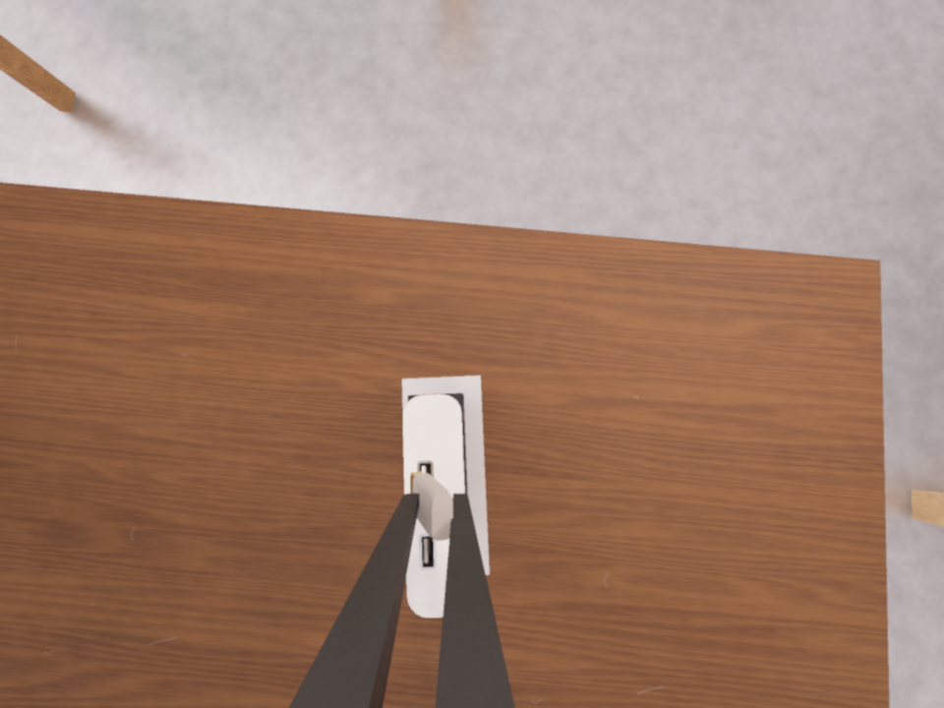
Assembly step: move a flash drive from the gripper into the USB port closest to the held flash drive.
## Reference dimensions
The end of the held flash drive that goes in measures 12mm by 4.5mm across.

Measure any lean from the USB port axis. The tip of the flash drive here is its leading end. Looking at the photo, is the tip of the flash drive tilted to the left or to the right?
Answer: To the left.
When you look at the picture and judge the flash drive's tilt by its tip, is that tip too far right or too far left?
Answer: The tip is too far left.
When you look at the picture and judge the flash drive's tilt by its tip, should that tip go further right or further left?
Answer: The tip should go further right.
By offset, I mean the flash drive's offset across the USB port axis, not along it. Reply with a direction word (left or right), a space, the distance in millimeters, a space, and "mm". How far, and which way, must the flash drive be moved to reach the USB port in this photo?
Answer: right 2.7 mm
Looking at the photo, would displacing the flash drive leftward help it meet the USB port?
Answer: No
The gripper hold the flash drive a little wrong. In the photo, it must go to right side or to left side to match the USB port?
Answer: Right side
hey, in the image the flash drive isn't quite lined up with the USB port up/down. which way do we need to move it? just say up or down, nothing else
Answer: up
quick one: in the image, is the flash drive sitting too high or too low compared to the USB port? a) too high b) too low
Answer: b
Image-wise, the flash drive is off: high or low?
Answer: Low
